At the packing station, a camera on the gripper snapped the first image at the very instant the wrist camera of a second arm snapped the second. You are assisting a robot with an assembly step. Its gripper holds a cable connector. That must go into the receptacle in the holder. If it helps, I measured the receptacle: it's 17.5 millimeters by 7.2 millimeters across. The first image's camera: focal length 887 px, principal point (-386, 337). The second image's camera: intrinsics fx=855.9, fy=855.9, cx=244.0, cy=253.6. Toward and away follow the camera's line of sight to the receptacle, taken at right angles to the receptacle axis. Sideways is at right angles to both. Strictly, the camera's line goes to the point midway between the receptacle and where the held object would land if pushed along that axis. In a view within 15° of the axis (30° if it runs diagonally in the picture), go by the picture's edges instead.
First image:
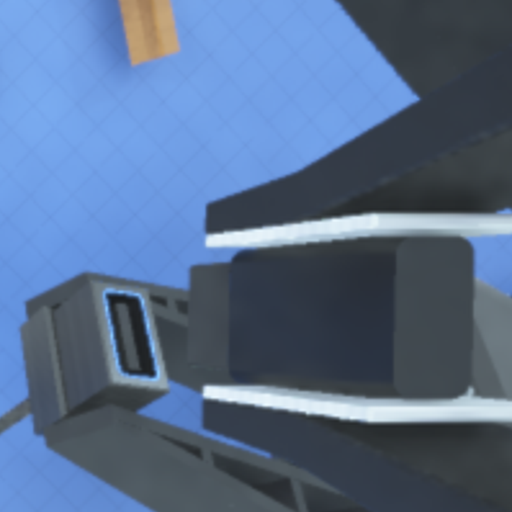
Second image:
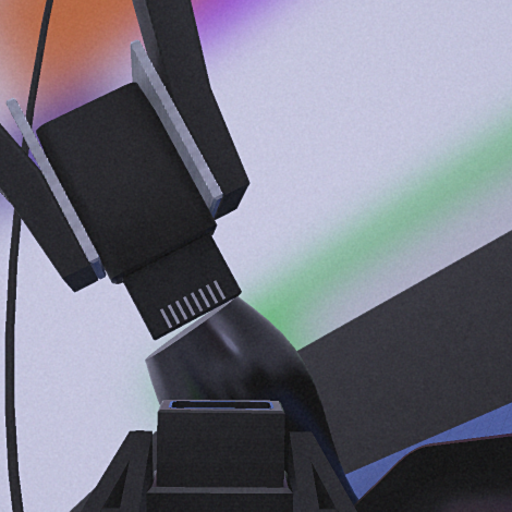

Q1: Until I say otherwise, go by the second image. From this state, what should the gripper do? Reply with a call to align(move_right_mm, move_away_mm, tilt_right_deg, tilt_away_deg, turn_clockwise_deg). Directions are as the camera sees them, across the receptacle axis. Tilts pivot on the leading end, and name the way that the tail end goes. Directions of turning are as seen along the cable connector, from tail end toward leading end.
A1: align(4.3, 2.3, 29, -6, 7)

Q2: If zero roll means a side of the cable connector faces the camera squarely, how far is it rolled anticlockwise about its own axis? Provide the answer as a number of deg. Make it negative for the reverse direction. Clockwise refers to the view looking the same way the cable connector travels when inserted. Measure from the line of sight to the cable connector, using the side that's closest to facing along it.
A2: 5
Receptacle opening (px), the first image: (130, 333)
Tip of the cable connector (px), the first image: (208, 316)
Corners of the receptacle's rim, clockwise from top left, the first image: (104, 290), (140, 295), (158, 379), (120, 373)
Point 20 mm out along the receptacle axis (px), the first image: (207, 279)
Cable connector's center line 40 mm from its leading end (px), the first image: (421, 317)
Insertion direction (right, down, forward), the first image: [-0.12, 0.45, 0.89]
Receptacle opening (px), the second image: (221, 404)
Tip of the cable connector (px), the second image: (198, 317)
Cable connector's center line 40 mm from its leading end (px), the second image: (92, 120)
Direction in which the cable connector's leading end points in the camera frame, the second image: [0.48, 0.88, -0.08]
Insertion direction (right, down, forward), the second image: [-0.01, 1.00, -0.01]
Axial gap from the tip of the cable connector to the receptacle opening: 15.8 mm
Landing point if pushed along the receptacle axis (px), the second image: (196, 406)
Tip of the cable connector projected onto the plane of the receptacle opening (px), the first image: (146, 356)
